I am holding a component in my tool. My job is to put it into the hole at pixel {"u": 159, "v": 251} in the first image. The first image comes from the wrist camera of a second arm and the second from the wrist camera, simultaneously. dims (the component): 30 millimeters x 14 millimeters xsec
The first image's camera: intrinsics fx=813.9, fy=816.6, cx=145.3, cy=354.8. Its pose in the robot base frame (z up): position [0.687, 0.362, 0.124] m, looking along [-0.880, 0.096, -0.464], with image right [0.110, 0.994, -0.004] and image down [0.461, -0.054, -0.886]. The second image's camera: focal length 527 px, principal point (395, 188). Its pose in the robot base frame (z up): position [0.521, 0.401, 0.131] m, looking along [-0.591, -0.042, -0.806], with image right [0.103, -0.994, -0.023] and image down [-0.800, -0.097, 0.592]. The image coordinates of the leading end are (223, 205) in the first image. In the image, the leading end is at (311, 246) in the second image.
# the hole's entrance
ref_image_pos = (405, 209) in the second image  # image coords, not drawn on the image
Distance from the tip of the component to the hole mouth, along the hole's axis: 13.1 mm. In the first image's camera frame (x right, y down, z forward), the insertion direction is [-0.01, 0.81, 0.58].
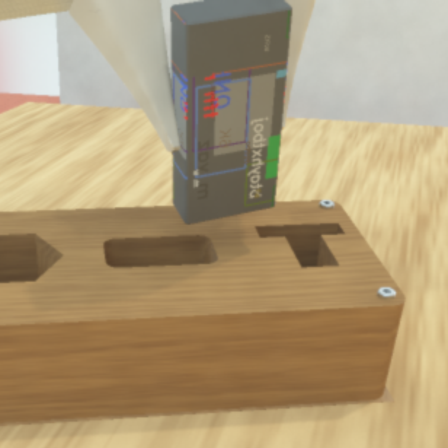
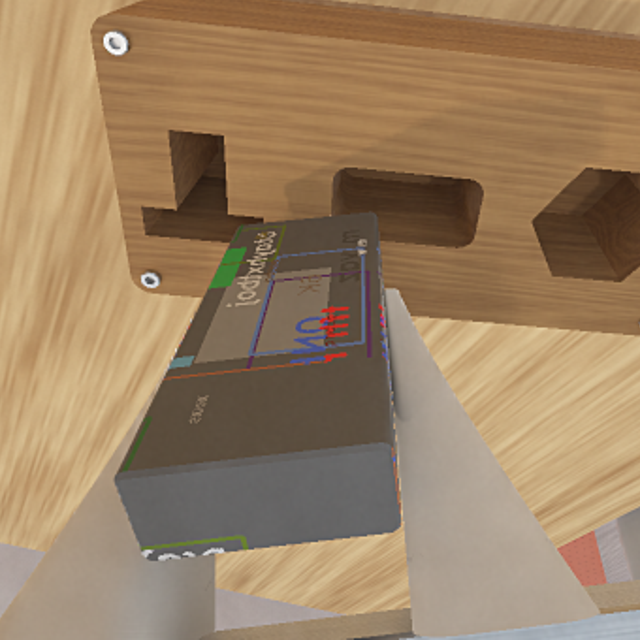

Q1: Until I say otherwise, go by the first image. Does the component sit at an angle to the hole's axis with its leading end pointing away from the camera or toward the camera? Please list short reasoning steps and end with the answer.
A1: If it were straight, the component would be seen about 65° from end-on
It's seen about 57° from end-on
Its tail end leans 65 - 57 = 8° toward the camera, so its leading end points away from the camera
Answer: away
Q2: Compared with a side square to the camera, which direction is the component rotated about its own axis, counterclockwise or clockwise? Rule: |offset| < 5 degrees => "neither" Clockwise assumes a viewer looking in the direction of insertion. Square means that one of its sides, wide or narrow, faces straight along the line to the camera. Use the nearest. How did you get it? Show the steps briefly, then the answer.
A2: Across its leading end, its midline runs from (180, 213) to (266, 196)
Square to the camera, that would run from (177, 204) to (269, 206)
So it's rolled about 22° counterclockwise
Answer: counterclockwise
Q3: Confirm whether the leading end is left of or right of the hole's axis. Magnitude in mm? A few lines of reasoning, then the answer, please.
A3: Leading end at (223, 205), hole at (159, 251)
Gap along the axis ≈ 13.1 mm
Pushed straight in, it lands at (220, 242)
Its miss has a component of 60.5 px right
Scale that way ≈ 3.11 px/mm
Offset = 60.5 / 3.11 = 19.5 mm
Answer: 19.5 mm right
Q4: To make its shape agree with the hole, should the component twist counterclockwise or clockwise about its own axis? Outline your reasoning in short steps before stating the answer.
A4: Across its leading end, its midline runs from (180, 213) to (266, 196)
Matched to the hole, that would run from (178, 209) to (268, 201)
So it's rolled about 11° counterclockwise
Answer: clockwise
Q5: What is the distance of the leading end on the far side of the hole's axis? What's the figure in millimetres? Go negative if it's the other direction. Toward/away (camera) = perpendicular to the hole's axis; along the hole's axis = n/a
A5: 7.5
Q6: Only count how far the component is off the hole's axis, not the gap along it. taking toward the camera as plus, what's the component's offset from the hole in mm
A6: -7.5 mm
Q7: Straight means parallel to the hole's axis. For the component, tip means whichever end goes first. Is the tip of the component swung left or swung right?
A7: It's swung right.
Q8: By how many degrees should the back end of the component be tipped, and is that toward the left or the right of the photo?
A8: 2°, toward the right.
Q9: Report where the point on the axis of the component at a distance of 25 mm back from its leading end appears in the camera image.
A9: (226, 132)
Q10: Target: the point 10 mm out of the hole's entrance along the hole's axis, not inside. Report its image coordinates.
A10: (160, 222)
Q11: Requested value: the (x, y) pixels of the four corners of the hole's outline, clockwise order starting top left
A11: (102, 239), (209, 234), (220, 263), (106, 268)
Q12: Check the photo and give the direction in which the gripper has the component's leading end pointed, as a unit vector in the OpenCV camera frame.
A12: [0.03, 0.73, 0.68]
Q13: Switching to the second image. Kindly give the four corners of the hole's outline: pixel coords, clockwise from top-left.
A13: (333, 165), (486, 180), (472, 249), (329, 236)
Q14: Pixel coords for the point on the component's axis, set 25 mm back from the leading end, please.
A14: (298, 313)
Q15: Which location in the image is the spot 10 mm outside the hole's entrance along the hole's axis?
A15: (406, 232)
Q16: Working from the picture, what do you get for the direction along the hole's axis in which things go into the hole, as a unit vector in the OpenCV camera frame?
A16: [0.01, -0.48, 0.88]
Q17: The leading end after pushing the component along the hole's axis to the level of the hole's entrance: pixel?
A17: (319, 215)
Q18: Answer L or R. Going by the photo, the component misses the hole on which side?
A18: L
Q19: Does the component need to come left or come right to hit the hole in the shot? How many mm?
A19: Right, 20.3 mm
